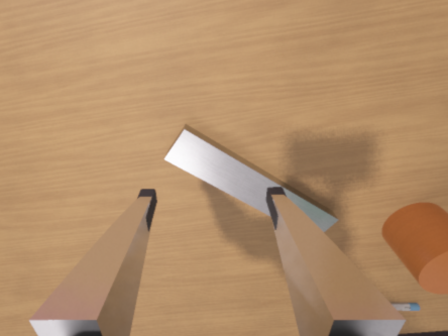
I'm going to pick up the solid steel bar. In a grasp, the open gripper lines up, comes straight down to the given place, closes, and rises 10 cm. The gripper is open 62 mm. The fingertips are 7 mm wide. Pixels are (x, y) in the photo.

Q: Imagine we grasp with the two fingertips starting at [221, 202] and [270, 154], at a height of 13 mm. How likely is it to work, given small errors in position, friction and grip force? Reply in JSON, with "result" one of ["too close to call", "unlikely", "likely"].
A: {"result": "too close to call"}
